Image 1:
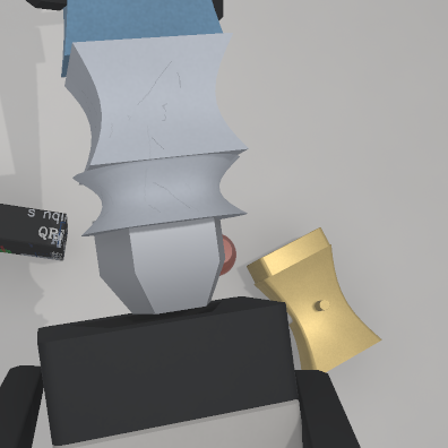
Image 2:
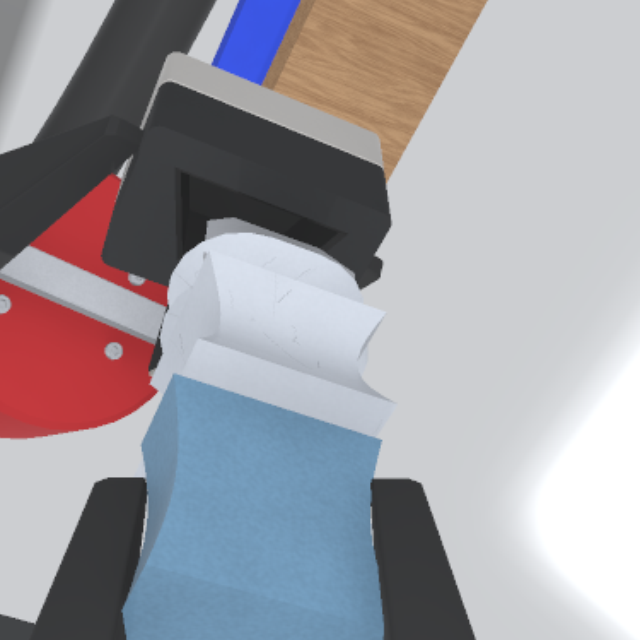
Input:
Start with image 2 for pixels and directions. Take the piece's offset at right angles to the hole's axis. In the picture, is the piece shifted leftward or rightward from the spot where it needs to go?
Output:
It's shifted rightward.
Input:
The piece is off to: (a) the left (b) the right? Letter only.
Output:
b
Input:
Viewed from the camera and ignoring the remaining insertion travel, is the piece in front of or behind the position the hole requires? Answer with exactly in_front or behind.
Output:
behind
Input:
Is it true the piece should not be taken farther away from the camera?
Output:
Yes
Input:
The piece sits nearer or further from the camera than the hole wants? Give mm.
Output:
Further, 1.6 mm.
